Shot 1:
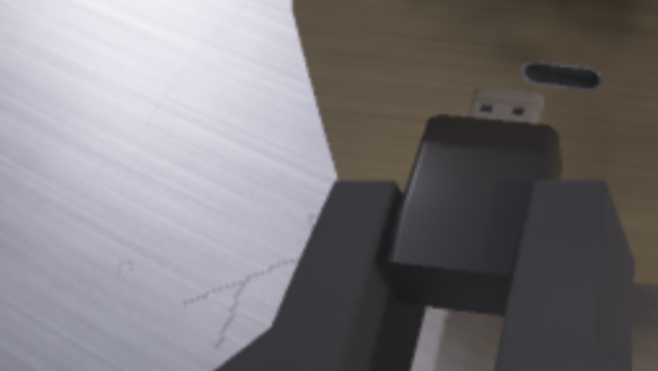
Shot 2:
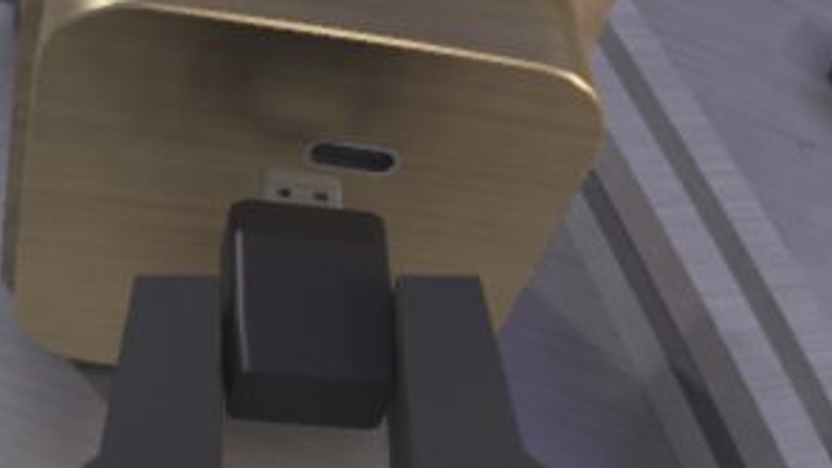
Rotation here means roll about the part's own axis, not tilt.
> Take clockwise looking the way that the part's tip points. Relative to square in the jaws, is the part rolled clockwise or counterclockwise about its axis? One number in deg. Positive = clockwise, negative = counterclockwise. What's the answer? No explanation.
9.8
